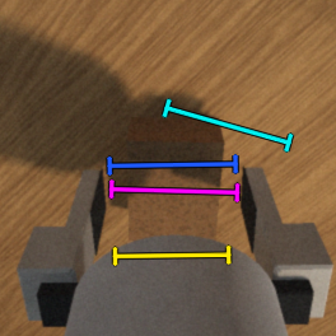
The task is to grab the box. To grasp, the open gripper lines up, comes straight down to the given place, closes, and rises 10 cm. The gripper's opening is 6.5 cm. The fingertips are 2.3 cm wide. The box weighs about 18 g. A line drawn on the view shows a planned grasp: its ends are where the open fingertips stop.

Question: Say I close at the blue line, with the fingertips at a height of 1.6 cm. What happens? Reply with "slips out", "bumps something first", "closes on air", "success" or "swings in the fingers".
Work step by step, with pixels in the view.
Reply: Open fingertips: [109, 165] and [235, 163]
Way in: clear.
The fingers overlap it by 0.9 cm from their tips.
Width at the pads: 4.7 cm
Once gripped, the pads press on it head-on.
Weight: about 18 g
Center of mass: [173, 180], 1.2 cm horizontally from the middle of where it's gripped
The pads can hold that.
Answer: success
